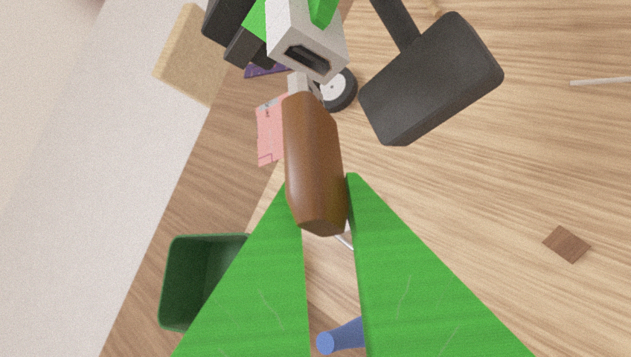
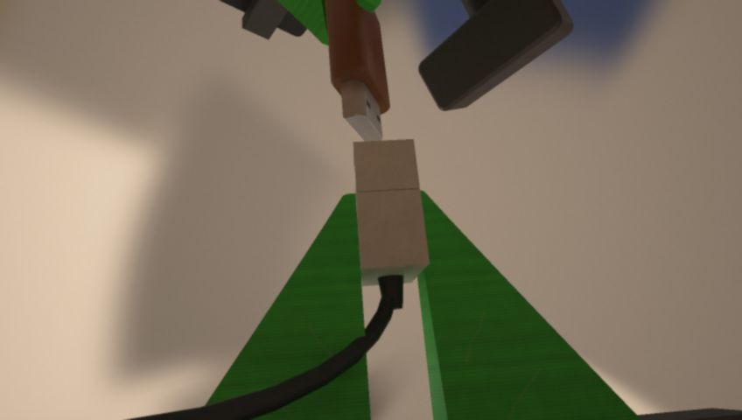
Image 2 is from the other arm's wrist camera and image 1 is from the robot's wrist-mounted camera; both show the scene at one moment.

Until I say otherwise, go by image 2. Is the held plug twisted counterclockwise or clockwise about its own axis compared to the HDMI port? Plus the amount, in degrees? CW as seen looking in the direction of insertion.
clockwise, 23.5°
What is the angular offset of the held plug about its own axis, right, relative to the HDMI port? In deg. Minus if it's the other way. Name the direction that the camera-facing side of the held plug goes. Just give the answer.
-23.5
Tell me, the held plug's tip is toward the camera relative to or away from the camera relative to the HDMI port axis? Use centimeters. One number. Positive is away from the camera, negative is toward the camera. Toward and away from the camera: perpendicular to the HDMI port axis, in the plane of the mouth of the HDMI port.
-0.04
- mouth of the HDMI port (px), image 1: (309, 59)
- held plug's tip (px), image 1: (307, 87)
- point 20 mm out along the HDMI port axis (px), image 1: (316, 115)
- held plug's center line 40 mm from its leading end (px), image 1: (321, 225)
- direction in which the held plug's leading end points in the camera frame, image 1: [-0.09, -0.89, 0.44]
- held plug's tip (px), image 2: (366, 131)
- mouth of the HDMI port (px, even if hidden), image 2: (380, 165)
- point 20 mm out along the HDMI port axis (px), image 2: (373, 87)
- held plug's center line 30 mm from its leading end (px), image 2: (355, 25)
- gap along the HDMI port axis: 0.83 cm
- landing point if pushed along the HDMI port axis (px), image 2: (368, 165)
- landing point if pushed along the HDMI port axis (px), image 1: (305, 65)
